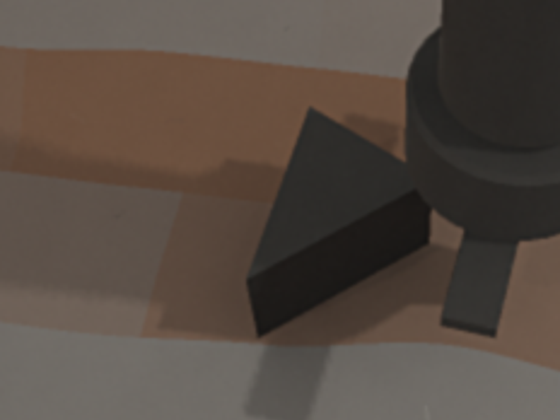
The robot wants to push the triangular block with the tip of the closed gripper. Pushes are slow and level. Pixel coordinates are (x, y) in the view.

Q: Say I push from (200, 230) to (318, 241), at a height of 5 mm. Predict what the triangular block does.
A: It slides along with almost no turn.
